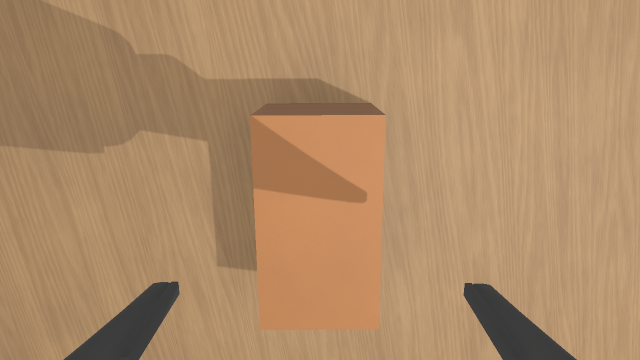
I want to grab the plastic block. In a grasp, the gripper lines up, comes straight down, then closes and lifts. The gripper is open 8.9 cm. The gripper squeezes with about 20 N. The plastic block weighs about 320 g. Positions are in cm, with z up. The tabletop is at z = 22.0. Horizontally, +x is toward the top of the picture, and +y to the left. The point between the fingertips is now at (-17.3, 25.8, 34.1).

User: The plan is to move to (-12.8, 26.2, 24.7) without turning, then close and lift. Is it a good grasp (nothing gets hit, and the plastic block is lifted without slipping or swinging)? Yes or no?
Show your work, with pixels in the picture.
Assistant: Open fingertips: (223, 111) and (403, 112)
Their height above the table: 2.7 cm
Way in: clear.
The fingers overlap it by 3.2 cm from their tips.
Width at the pads: 5.7 cm
Once gripped, the pads press on it head-on.
Weight: about 320 g
Center of mass: (319, 208), 5.1 cm horizontally from the middle of where it's gripped
The pads can hold that.
Answer: Yes

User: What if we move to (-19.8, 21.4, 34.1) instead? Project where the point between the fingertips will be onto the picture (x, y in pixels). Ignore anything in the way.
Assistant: (454, 358)

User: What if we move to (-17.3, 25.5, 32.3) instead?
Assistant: (329, 263)

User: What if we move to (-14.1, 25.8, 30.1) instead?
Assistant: (321, 160)

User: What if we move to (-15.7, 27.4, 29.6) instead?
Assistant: (281, 196)

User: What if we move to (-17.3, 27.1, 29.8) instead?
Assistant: (289, 235)

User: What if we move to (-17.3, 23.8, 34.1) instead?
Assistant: (387, 288)

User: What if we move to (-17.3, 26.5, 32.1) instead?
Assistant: (301, 260)

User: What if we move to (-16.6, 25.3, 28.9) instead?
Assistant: (333, 212)
